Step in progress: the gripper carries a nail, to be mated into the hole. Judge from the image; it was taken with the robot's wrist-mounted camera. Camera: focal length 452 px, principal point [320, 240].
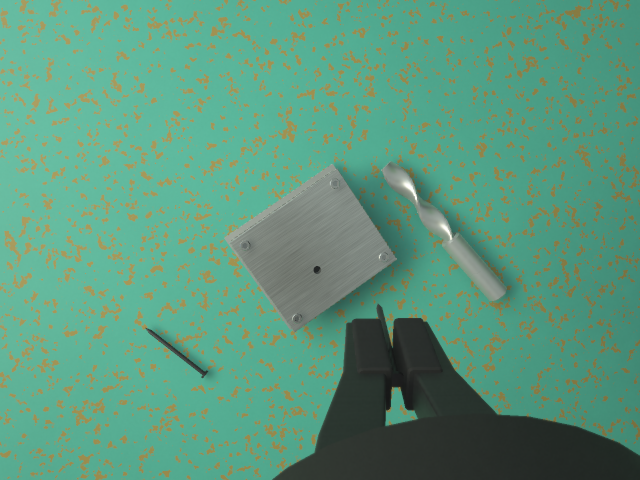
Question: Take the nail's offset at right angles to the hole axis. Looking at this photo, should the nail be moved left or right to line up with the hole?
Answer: It should be moved left.

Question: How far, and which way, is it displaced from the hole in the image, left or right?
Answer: 11.2 mm right

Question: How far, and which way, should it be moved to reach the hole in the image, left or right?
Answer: 11.2 mm left

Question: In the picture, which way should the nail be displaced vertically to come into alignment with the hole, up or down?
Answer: Up

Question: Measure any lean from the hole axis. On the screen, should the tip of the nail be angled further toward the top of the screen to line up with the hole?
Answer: No

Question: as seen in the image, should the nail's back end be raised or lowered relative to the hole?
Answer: it should be raised.

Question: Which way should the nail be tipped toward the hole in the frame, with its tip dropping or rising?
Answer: dropping

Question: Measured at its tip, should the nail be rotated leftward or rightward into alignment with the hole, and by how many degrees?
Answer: Leftward, 8°

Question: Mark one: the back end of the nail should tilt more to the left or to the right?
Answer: right
